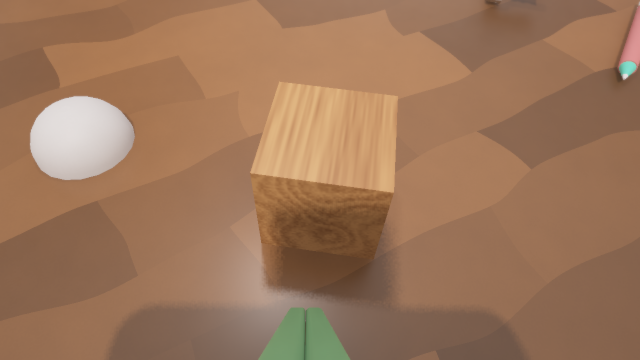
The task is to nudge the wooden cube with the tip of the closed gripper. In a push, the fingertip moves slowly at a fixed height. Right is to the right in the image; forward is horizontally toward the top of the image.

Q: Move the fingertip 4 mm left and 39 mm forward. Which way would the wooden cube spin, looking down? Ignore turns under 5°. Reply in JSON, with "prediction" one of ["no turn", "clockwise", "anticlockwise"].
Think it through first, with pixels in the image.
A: The push goes from [305, 316] to [299, 229].
In the image, it goes mostly up.
The center of mass is at [327, 172]. Projected to the push's height, it's at [325, 199].
The push's line passes left of the center of mass.
Pushing up, left of the center of mass, turns it clockwise.
Answer: {"prediction": "clockwise"}

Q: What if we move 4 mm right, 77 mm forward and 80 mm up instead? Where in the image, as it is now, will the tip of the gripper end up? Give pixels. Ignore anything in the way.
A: [322, 21]

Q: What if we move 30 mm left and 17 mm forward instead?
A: [235, 274]

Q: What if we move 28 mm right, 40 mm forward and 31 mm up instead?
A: [379, 189]

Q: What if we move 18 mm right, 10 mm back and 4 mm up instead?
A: [354, 339]
